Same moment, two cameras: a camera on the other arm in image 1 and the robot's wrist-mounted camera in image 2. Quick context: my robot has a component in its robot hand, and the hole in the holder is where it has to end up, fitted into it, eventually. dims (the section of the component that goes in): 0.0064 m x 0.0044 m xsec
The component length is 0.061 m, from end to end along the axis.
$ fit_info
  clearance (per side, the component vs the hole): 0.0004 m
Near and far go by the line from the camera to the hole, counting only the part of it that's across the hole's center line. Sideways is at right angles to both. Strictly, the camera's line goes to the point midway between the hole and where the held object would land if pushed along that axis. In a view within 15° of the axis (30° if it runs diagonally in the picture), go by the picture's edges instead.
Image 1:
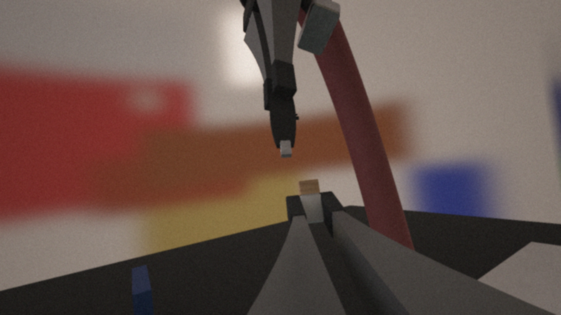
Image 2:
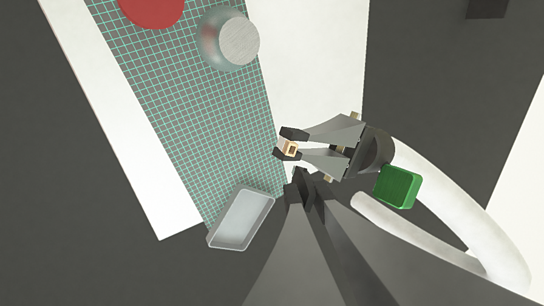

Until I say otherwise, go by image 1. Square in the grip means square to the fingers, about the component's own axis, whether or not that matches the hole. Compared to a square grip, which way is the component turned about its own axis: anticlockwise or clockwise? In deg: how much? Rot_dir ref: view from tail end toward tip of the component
Hard to tell from this view: probably between 29° clockwise and 6° anticlockwise. I'd look again from closer, or from another side.
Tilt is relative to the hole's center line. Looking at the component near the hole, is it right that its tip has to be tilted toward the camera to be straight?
No
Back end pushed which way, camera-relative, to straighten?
Toward the camera.
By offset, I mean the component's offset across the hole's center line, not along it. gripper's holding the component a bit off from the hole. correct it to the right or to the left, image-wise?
to the right
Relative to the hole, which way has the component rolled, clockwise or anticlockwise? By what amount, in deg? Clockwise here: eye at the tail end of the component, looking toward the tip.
Unclear from this view: somewhere between 19° clockwise and 16° anticlockwise. A closer look or another angle would help.
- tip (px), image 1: [286, 155]
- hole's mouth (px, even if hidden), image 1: [307, 181]
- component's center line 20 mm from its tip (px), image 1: [283, 129]
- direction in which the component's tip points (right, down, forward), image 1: [0.07, 0.85, -0.52]
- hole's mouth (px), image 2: [291, 150]
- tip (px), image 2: [295, 169]
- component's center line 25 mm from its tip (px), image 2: [299, 180]
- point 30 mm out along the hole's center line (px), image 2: [307, 164]
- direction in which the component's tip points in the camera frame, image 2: [-0.04, -0.24, 0.97]
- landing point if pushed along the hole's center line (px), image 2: [287, 161]
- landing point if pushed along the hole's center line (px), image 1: [289, 183]
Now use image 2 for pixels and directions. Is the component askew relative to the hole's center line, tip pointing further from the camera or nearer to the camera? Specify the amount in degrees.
16° further
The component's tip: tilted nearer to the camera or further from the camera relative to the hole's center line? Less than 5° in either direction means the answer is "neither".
further
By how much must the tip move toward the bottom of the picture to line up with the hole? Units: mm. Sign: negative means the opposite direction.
-9.4
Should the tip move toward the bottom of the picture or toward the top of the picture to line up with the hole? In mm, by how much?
9.4 mm up
